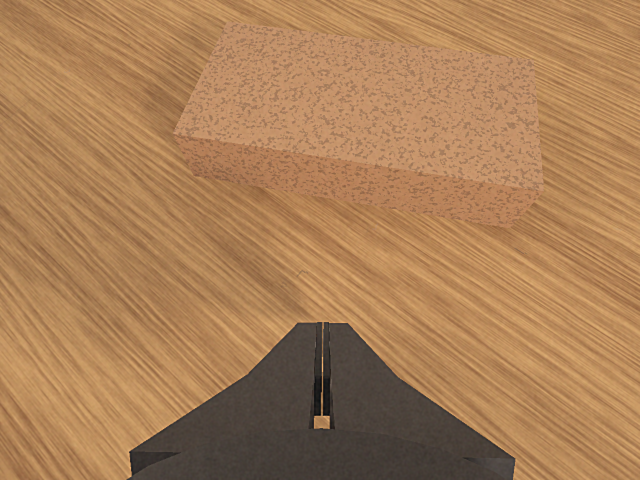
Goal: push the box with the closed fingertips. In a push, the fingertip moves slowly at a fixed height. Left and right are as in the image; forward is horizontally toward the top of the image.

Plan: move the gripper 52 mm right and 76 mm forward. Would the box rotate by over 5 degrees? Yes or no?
Yes
